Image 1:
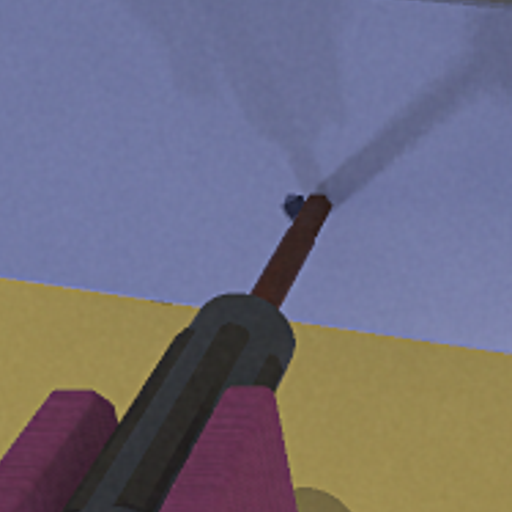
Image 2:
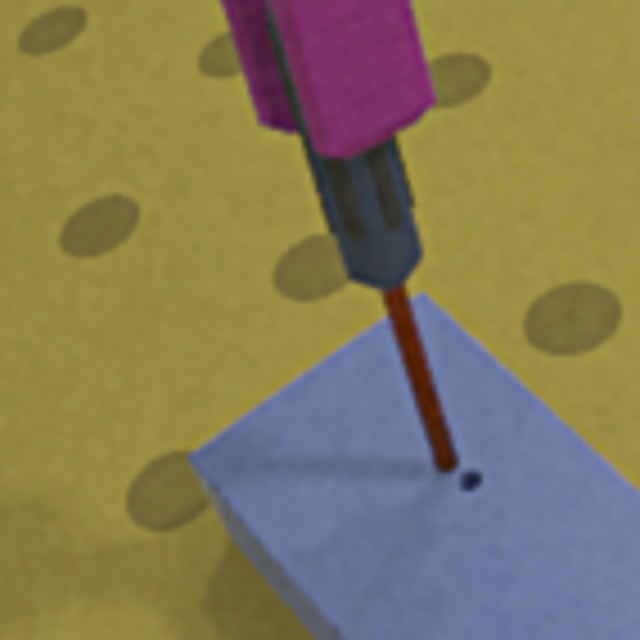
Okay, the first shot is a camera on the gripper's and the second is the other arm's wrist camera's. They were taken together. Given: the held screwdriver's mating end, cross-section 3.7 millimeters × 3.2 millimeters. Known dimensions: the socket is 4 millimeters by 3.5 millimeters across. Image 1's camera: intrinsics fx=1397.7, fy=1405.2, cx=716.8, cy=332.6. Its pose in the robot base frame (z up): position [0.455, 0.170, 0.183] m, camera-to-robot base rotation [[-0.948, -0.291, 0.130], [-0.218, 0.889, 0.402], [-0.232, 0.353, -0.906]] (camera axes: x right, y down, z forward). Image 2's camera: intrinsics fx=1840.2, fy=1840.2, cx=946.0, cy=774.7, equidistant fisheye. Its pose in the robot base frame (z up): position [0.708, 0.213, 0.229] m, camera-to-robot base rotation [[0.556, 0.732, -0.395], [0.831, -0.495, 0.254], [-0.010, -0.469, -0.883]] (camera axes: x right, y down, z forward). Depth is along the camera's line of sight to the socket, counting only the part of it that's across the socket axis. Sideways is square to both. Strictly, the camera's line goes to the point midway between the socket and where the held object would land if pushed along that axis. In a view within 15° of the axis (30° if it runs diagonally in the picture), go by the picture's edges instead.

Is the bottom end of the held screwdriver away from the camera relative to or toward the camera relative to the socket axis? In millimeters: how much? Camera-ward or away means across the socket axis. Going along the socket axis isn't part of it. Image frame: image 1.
toward, 4 mm
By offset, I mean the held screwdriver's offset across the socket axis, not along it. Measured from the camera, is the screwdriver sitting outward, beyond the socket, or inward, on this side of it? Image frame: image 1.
Inward
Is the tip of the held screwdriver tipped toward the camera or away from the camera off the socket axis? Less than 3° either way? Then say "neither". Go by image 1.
away
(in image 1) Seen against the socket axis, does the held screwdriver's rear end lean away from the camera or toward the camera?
toward
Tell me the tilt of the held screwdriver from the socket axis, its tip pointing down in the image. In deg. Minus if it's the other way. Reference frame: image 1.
-14
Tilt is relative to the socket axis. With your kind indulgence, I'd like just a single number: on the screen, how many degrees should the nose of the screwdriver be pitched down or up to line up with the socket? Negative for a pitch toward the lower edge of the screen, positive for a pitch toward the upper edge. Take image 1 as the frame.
-14°
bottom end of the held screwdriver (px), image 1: (319, 204)
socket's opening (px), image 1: (295, 207)
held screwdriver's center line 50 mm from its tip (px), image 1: (202, 412)
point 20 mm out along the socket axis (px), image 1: (210, 253)
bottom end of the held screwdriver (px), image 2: (448, 467)
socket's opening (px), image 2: (469, 480)
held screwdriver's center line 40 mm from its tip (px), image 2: (376, 231)
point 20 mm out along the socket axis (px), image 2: (437, 392)
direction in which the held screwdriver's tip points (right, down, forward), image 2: [0.09, 0.69, 0.72]
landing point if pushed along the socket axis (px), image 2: (449, 469)
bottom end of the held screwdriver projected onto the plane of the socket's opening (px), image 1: (321, 203)
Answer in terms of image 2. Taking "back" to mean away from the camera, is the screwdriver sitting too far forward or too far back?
too far back
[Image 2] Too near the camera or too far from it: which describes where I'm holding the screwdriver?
Too far from it.
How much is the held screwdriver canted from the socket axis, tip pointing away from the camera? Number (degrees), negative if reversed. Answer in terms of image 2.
-16
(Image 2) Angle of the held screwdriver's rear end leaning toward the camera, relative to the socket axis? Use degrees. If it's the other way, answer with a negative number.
-16
